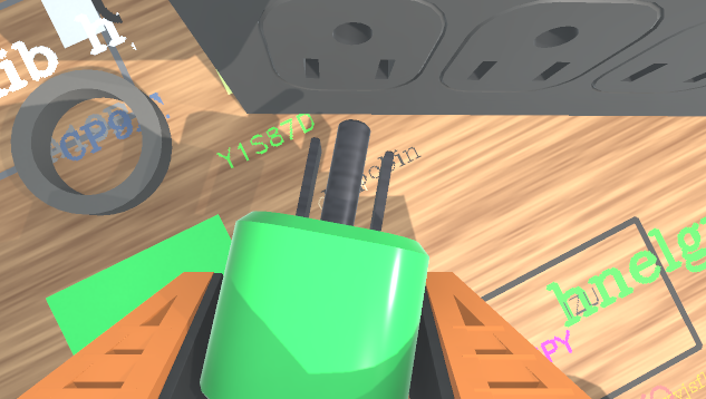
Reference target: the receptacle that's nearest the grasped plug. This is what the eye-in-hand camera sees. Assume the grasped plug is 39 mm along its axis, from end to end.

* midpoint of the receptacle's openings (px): (350, 54)
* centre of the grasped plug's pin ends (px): (353, 139)
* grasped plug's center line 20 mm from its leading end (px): (330, 261)
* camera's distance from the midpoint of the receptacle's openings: 6.2 cm
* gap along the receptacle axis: 13.3 mm
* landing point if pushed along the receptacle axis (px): (352, 58)
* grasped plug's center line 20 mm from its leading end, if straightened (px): (355, 262)
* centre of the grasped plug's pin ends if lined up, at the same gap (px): (351, 137)
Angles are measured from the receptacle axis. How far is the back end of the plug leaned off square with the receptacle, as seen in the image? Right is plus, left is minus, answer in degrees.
-11°
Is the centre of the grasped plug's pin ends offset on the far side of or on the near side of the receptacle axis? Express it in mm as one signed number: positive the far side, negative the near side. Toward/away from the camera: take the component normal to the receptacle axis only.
1.3
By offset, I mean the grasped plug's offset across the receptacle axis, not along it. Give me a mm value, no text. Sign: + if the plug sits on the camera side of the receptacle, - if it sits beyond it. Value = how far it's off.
-1.3
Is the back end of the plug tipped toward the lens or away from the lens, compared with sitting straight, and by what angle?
Toward the lens, 6°
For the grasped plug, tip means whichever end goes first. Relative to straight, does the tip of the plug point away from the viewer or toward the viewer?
away
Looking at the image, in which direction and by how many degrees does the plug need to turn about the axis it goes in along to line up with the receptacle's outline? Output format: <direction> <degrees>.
clockwise 2
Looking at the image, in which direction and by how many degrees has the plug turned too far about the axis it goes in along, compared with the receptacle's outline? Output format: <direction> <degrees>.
counterclockwise 2
